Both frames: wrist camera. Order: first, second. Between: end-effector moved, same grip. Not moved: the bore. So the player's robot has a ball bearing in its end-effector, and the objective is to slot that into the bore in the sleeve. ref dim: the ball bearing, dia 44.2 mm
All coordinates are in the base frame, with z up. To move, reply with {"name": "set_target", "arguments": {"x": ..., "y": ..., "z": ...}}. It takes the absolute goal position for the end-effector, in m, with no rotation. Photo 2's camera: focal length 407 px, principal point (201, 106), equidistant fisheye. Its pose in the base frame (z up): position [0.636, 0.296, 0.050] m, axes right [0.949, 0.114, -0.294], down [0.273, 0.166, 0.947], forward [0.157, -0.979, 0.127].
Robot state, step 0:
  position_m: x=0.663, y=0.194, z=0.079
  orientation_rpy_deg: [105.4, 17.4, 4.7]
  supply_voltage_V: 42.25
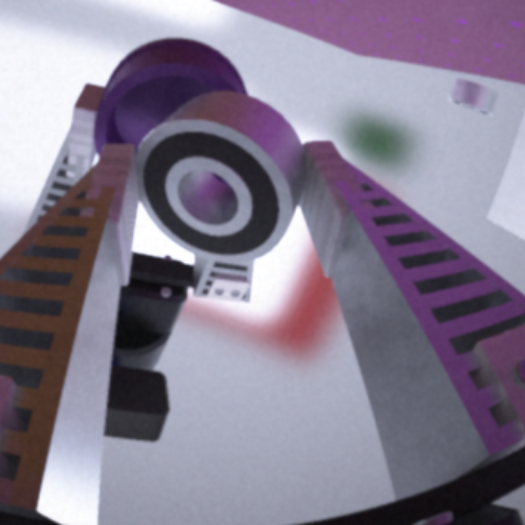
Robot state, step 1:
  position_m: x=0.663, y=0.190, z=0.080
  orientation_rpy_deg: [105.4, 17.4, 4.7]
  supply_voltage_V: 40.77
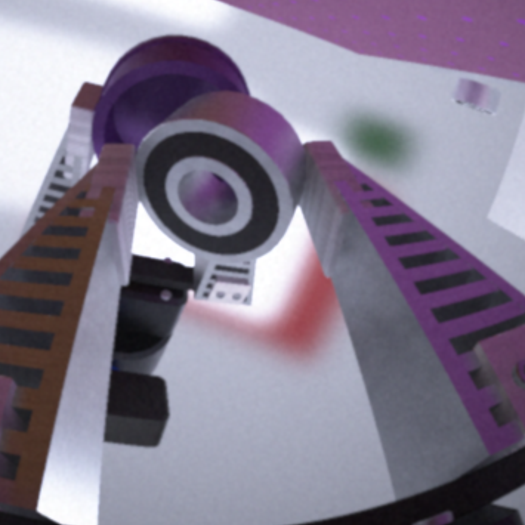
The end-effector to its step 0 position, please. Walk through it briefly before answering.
Now at x=0.663, y=0.190, z=0.080
Move by x=0.000, y=0.004, z=-0.001
x: 0.663 + 0.000 = 0.663
y: 0.190 + 0.004 = 0.194
z: 0.080 - 0.001 = 0.079
=> {"name": "set_target", "arguments": {"x": 0.663, "y": 0.194, "z": 0.079}}

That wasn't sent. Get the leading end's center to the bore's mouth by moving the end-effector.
{"name": "set_target", "arguments": {"x": 0.646, "y": 0.177, "z": 0.081}}
